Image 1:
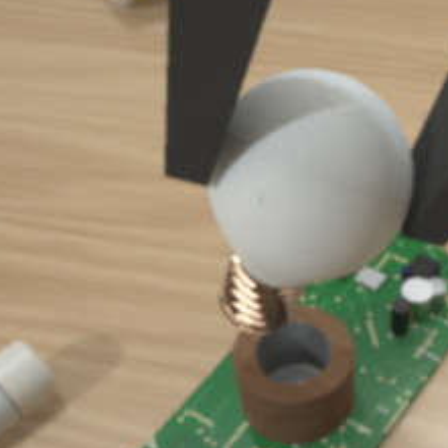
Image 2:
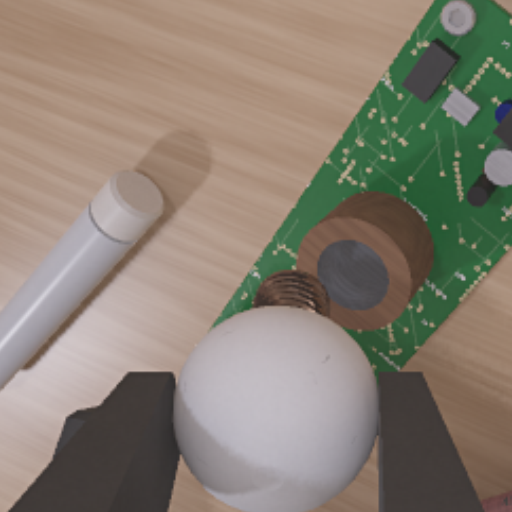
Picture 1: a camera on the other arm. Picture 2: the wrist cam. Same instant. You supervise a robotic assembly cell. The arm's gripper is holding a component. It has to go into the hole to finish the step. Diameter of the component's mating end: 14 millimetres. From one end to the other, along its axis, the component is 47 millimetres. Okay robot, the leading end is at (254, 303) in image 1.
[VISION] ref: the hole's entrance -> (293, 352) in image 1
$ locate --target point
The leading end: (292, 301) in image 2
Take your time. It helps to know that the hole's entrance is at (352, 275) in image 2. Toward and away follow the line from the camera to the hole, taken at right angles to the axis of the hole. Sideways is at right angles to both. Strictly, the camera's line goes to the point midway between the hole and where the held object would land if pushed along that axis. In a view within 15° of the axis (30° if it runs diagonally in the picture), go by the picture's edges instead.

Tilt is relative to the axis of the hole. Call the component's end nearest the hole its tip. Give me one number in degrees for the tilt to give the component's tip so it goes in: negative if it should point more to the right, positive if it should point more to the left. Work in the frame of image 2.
-17.9°
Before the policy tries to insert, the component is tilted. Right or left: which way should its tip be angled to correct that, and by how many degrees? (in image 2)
Right, 17.9 degrees
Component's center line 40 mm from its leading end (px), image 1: (327, 138)
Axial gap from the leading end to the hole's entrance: 14 mm
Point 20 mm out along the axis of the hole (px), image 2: (310, 322)
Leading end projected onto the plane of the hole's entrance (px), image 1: (262, 351)
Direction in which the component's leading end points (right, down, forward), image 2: [0.00, -0.47, 0.88]
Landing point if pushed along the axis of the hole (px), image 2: (323, 269)
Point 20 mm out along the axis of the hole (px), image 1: (285, 282)
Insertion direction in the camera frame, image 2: [0.36, -0.40, 0.84]
